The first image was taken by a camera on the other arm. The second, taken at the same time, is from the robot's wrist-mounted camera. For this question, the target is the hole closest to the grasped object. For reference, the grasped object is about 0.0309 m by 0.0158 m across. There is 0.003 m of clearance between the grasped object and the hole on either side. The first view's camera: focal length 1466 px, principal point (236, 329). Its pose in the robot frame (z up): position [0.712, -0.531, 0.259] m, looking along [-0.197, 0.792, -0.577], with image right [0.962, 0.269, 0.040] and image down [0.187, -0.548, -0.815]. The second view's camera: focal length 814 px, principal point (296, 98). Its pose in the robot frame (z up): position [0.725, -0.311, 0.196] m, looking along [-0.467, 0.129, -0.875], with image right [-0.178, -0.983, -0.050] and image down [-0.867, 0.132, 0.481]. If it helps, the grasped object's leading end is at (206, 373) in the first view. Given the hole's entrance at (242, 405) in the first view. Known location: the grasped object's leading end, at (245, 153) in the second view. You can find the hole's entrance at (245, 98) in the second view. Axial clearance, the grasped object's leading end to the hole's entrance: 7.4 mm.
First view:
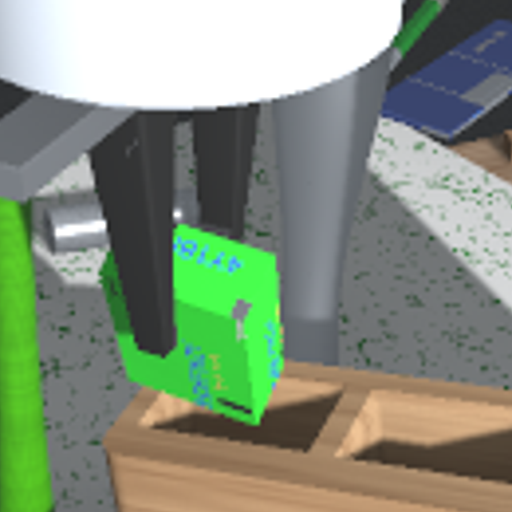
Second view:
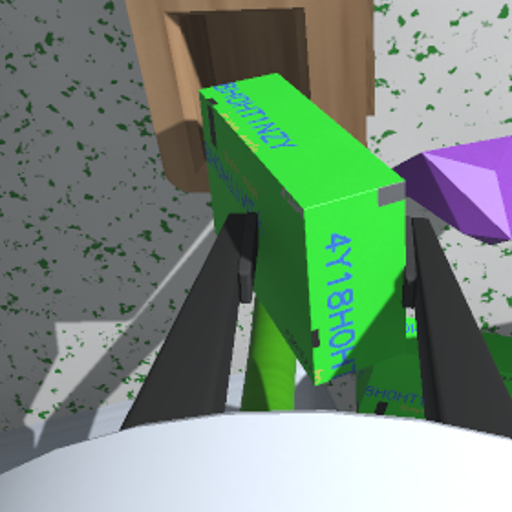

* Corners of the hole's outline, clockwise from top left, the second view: (176, 21), (294, 17), (306, 166), (203, 168)
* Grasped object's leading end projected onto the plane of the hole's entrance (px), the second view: (248, 129)
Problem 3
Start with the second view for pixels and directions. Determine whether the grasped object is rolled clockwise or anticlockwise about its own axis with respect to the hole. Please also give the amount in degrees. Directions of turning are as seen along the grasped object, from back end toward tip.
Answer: 3.2 deg clockwise
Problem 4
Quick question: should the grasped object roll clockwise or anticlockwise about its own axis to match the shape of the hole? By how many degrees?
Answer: 3.2 deg anticlockwise
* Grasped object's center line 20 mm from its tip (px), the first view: (198, 331)
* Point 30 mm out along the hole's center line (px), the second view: (229, 209)
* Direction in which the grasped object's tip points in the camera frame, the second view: [-0.40, -0.35, 0.85]
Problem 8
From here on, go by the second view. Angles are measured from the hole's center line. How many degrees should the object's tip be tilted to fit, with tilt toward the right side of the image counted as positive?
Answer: 23.1°
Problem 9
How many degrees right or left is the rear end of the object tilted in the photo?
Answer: 23.1° right.
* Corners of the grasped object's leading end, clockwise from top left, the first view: (158, 322), (283, 366), (256, 426), (129, 380)
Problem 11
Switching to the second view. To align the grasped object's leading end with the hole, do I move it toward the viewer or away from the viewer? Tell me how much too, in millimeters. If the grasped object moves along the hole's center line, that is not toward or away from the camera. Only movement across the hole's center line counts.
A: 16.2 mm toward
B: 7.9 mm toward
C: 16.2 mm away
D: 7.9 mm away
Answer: B
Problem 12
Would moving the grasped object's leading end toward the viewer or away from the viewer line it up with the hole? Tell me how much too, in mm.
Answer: 7.9 mm toward
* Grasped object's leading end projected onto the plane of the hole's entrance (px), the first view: (210, 400)
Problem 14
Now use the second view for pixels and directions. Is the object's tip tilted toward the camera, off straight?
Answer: No.
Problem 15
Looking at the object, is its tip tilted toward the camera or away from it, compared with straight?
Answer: away
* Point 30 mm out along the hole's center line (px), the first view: (227, 290)
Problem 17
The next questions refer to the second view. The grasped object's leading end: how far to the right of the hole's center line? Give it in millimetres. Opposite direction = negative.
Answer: 1.5
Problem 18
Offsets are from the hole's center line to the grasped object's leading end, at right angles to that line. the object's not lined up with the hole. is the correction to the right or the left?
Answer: to the left
